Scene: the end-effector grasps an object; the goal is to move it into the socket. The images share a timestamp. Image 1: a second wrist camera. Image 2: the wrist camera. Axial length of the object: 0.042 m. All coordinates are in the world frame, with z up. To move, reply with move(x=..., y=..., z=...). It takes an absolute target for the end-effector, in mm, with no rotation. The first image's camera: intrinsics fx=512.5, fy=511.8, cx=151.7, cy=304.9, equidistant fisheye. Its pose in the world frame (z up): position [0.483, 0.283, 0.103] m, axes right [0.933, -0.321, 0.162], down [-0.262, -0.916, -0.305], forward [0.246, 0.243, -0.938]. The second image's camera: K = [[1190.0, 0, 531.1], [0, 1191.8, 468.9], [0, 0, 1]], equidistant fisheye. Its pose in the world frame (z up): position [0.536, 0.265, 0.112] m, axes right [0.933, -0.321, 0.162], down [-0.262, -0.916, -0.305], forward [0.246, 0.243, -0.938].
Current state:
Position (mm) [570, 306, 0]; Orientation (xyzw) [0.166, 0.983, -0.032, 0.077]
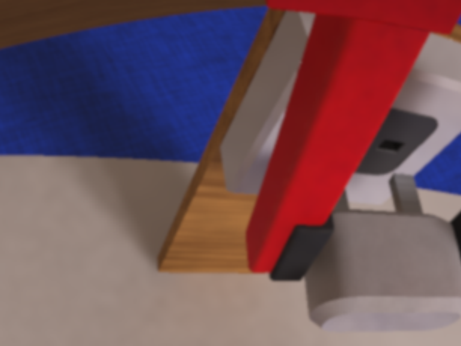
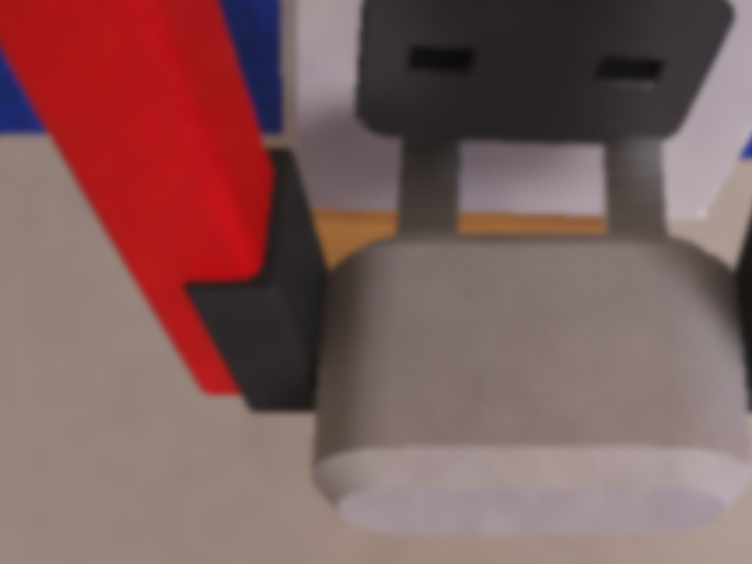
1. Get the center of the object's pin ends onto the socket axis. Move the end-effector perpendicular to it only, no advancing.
move(x=571, y=306, z=0)
